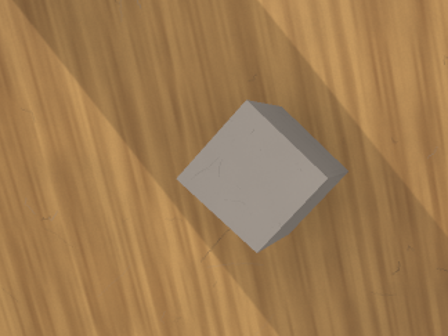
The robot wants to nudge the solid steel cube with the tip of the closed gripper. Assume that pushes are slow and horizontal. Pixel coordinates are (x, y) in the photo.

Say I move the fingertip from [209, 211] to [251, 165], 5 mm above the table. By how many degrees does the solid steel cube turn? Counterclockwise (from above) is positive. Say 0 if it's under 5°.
-31
